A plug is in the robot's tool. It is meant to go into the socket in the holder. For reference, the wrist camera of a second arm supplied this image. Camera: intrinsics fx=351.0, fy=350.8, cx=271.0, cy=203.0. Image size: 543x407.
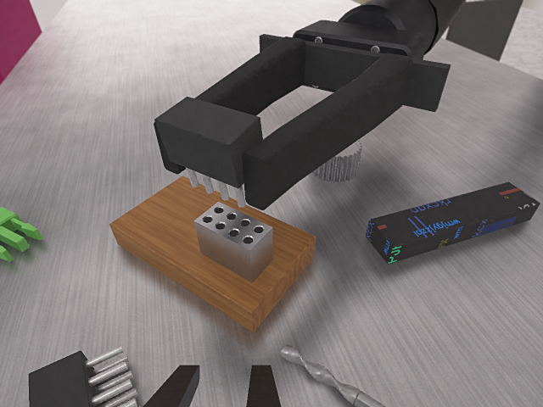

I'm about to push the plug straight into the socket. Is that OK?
No. Swing the plug's tail end 5° right and 5° away from the camera, pivoting on its bottom. Move the plug 0.0019 m right and 0.0056 m away from the camera. Then guide it straight in.
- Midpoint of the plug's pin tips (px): (224, 188)
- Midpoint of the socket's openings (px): (232, 224)
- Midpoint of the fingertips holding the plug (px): (207, 165)
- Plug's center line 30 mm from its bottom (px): (207, 125)
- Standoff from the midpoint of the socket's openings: 0.0255 m
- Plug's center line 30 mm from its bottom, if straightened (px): (215, 120)
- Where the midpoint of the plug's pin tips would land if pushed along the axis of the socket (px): (229, 232)
